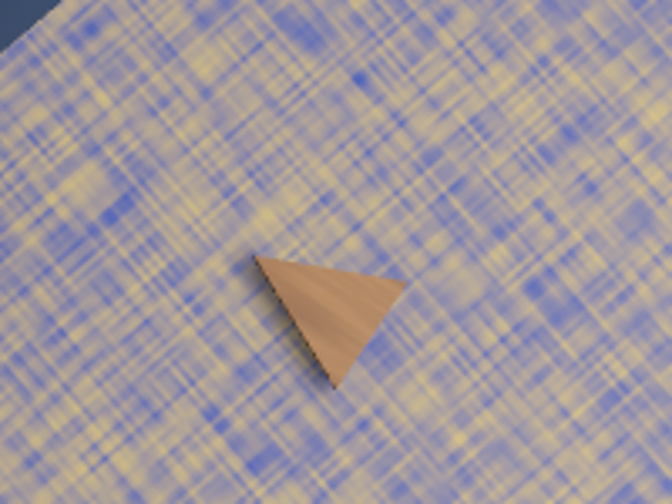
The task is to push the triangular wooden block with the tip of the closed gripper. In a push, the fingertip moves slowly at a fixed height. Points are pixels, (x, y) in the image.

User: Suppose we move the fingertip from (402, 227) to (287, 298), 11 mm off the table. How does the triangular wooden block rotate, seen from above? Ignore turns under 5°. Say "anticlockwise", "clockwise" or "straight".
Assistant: anticlockwise

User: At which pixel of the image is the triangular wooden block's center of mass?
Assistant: (332, 310)

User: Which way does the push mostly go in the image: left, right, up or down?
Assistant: left
